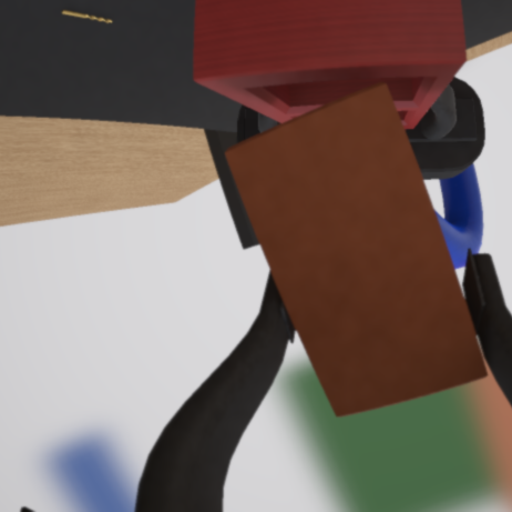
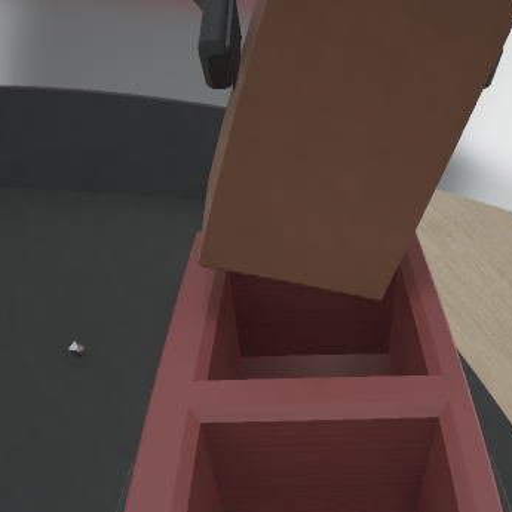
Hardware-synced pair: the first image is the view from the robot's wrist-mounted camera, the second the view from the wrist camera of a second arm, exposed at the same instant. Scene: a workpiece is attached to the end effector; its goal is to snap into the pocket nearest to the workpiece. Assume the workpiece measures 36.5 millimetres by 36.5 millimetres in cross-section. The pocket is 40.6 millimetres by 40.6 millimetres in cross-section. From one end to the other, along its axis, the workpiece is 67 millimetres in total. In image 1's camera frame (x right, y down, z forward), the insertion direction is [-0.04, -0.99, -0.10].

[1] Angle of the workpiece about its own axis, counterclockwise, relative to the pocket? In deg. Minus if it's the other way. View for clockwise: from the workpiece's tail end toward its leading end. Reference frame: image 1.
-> 4.7

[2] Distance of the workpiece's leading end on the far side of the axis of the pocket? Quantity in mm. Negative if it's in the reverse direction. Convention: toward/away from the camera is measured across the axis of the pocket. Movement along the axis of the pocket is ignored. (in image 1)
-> -12.9

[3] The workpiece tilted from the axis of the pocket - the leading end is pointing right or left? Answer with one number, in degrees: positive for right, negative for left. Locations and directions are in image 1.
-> -18.7

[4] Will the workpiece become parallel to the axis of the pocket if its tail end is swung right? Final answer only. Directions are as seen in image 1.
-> No

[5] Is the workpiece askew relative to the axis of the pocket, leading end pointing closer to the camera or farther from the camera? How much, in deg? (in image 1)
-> 1.6 degrees farther

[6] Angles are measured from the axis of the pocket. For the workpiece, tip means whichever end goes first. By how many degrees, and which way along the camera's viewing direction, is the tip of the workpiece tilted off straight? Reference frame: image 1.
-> 1.6° away from the camera

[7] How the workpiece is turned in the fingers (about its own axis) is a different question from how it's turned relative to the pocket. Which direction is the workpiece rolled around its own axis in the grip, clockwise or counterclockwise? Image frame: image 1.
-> Counterclockwise
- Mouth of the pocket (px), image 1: (346, 97)
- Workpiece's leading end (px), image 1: (319, 121)
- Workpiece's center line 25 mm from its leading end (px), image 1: (356, 217)
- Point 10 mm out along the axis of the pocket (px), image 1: (347, 133)
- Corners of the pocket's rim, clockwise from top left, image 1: (253, 89), (427, 78), (413, 106), (290, 112)
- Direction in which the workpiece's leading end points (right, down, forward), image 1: [-0.36, -0.93, -0.07]
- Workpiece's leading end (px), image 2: (286, 236)
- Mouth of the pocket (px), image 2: (315, 302)
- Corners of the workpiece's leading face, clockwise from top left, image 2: (210, 186), (348, 216), (374, 300), (201, 266)
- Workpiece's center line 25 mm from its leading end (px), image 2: (321, 132)
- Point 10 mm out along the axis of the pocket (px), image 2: (314, 261)
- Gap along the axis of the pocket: 8.2 mm
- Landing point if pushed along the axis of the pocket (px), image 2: (287, 268)
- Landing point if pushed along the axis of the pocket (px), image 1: (318, 89)

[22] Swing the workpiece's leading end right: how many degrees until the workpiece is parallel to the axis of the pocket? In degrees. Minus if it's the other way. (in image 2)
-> 18.7

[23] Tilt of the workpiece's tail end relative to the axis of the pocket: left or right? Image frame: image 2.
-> Right
